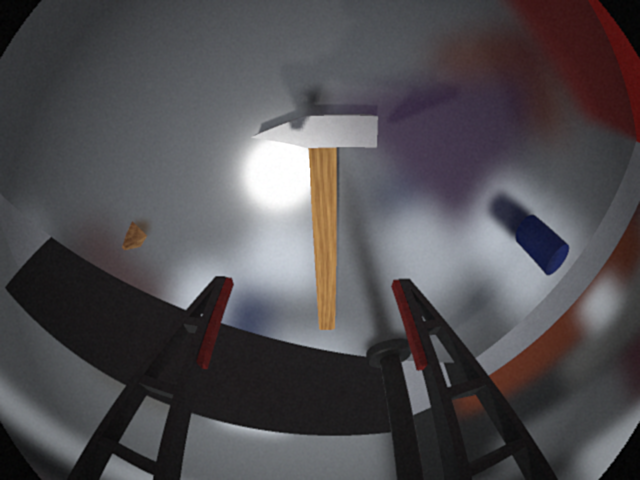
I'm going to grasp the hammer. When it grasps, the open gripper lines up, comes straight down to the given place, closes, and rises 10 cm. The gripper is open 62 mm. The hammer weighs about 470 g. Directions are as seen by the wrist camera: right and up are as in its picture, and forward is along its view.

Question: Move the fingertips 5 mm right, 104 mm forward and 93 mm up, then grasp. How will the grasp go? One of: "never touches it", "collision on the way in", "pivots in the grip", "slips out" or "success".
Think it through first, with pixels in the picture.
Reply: Open fingertips: (286, 151) and (357, 153)
Their height above the table: 8 mm
Way in: clear.
The fingers overlap it by 11 mm from their tips.
Width at the pads: 22 mm
Once gripped, the pads press on it head-on.
Weight: about 470 g
Center of mass: (325, 152), 2 mm horizontally from the middle of where it's gripped
The pads can hold that.
Answer: success
